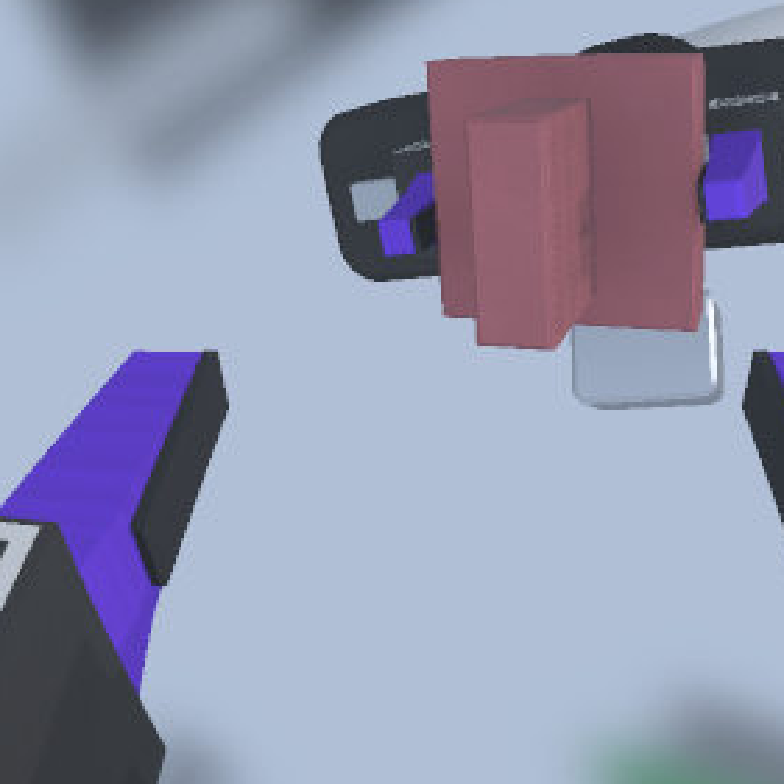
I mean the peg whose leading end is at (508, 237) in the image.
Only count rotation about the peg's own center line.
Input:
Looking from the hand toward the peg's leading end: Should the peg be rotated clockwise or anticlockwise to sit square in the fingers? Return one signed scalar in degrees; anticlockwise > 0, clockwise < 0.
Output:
-8
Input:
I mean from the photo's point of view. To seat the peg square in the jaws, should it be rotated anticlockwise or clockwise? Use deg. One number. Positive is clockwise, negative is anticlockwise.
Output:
-8
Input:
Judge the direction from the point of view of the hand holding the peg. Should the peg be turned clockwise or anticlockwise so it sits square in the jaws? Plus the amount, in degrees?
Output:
clockwise, 8°
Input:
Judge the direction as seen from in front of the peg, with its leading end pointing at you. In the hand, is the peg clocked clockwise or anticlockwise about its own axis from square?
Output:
clockwise
